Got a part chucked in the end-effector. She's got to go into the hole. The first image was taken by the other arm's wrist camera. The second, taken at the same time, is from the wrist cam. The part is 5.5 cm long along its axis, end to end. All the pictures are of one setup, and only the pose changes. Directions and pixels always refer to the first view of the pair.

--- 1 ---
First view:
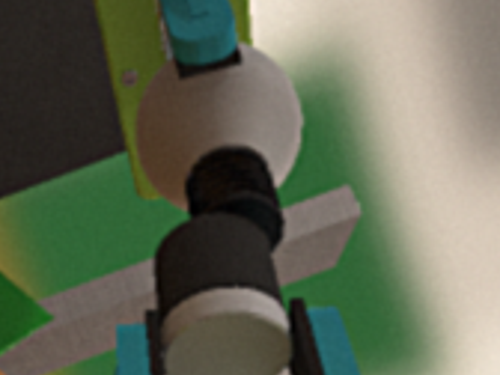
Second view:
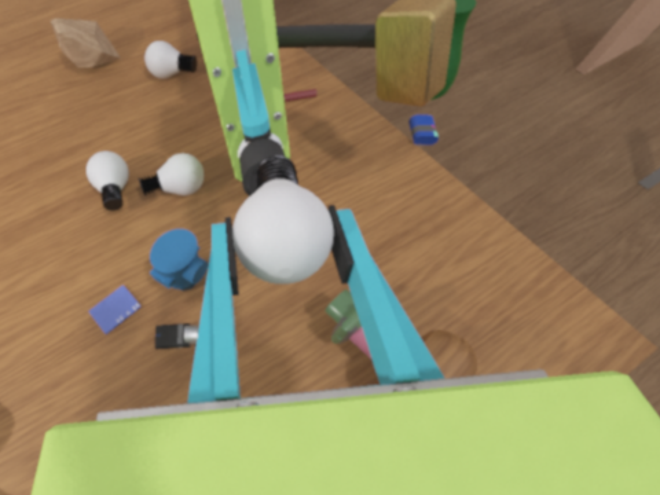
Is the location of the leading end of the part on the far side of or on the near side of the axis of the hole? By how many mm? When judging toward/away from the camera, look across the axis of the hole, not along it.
3.8 mm to the near side
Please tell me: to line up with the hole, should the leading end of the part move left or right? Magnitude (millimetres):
5.6 mm left
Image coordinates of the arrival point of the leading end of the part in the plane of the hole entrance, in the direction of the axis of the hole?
x=239, y=238

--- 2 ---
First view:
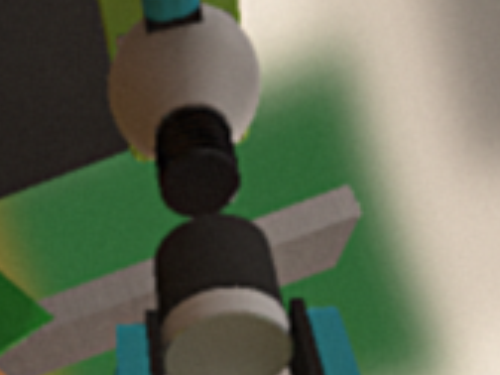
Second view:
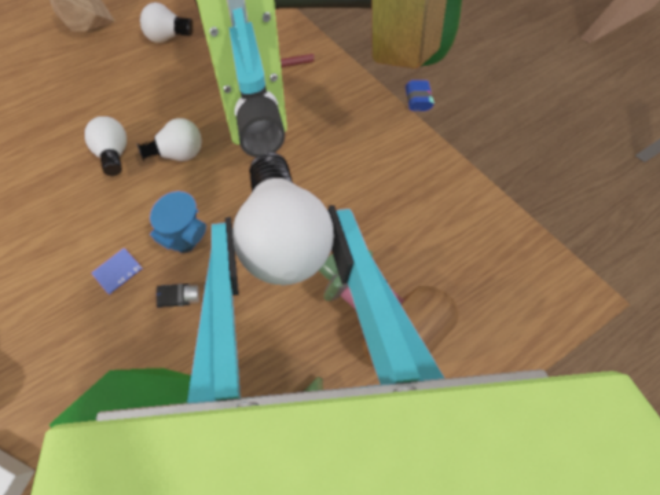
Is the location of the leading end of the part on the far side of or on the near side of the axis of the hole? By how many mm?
0.0 mm
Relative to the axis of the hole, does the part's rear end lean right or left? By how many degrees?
0°
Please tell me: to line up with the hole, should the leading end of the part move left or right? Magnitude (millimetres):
0.0 mm
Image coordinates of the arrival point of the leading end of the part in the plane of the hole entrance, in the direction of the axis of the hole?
x=211, y=260

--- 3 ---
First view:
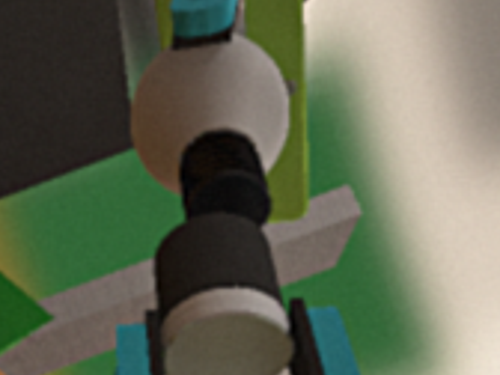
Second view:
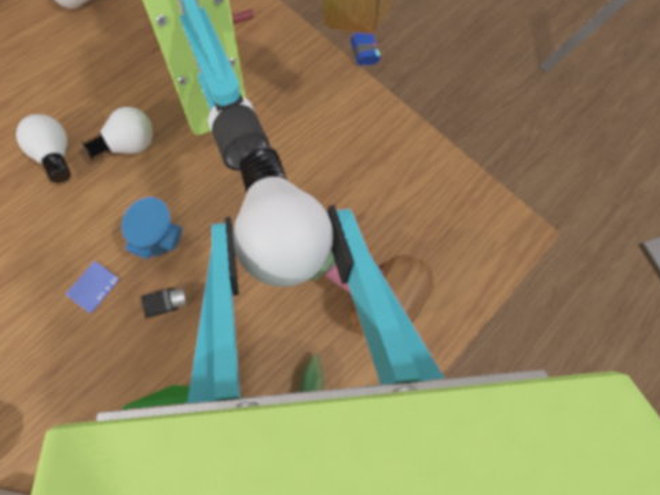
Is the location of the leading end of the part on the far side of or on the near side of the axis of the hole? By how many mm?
2.1 mm to the near side
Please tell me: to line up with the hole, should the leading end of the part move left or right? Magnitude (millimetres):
4.6 mm left
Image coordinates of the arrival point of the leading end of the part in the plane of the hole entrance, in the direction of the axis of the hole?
x=235, y=247

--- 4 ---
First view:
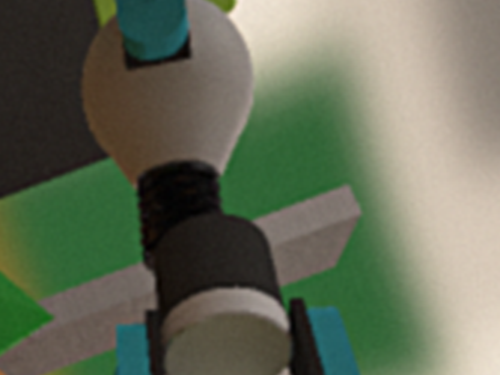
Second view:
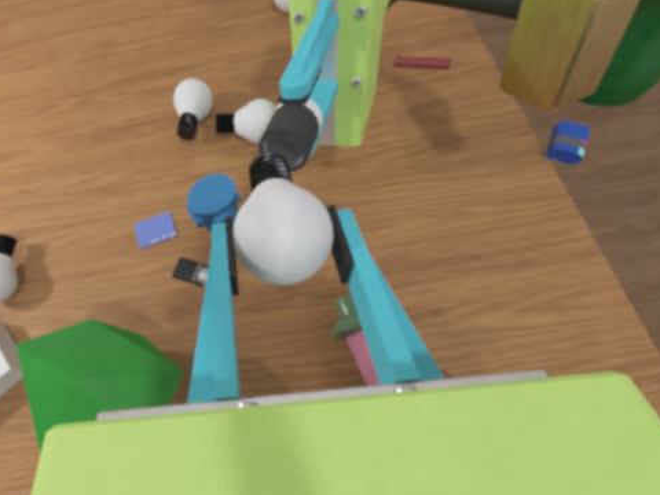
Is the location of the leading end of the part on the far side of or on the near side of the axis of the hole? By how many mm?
4.6 mm to the far side
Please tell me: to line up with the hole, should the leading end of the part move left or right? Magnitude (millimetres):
4.9 mm right
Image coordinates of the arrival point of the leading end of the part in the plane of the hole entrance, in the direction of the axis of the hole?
x=188, y=282

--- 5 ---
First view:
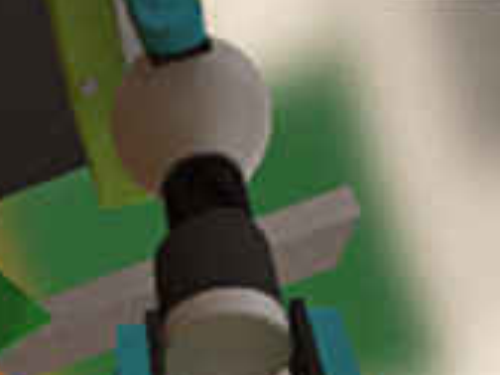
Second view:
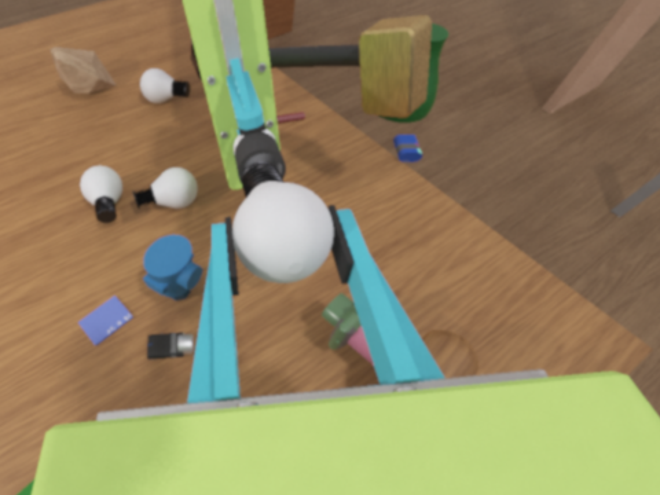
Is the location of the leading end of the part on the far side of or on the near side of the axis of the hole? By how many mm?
1.9 mm to the far side
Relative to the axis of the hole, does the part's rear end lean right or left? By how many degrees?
1° left
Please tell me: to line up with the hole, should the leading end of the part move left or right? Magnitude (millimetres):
0.9 mm left
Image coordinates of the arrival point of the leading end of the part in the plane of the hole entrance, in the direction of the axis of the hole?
x=217, y=267

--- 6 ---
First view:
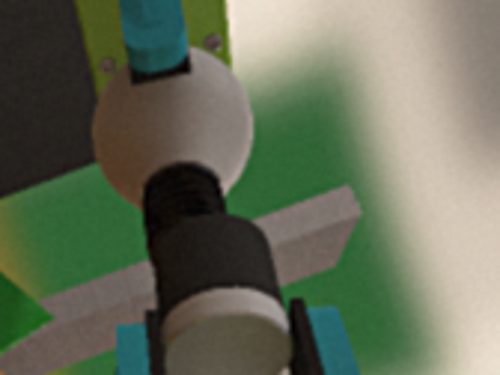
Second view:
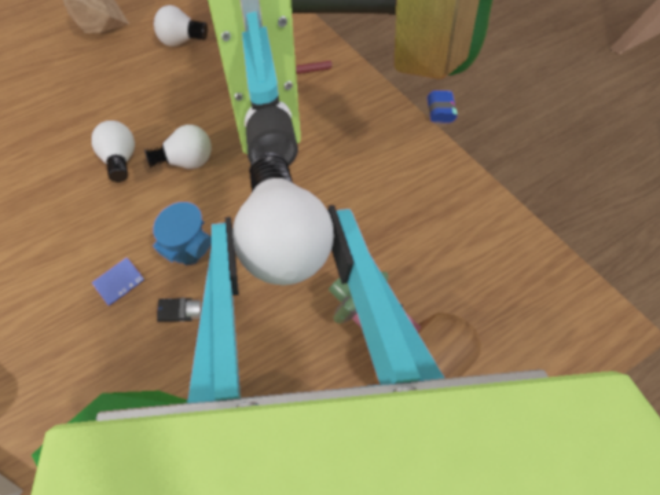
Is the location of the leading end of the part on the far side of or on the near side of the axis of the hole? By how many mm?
2.4 mm to the far side
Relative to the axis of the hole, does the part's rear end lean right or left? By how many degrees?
1° left
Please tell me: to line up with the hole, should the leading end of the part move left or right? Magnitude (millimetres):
3.6 mm right
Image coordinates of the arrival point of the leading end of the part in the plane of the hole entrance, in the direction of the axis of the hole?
x=193, y=273
